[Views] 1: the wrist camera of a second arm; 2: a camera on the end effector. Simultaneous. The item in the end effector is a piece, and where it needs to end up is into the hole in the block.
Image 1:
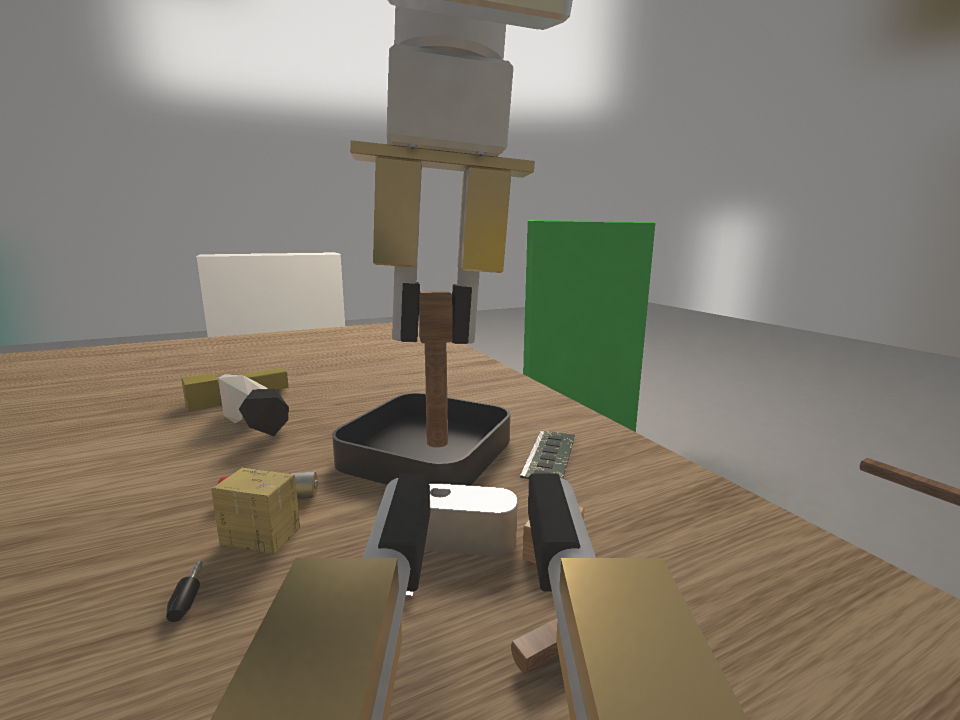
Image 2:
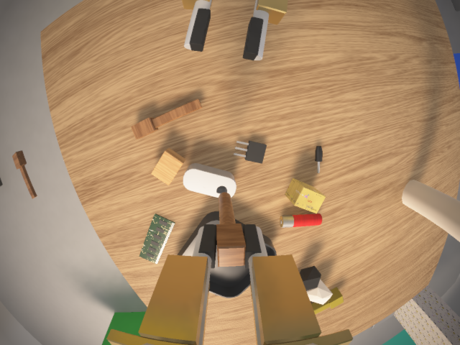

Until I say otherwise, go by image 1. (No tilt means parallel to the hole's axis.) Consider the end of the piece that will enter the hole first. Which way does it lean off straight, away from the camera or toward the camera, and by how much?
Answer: Toward the camera, 3°
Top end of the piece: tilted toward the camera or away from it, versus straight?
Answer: Away
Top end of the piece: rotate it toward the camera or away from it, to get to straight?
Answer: Toward
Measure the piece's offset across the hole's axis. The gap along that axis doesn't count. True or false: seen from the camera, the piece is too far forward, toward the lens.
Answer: True
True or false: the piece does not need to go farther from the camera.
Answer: False
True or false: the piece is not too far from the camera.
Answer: True
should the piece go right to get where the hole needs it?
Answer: yes
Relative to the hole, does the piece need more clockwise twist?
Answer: Yes.
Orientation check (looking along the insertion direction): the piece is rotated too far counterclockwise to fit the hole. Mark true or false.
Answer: True
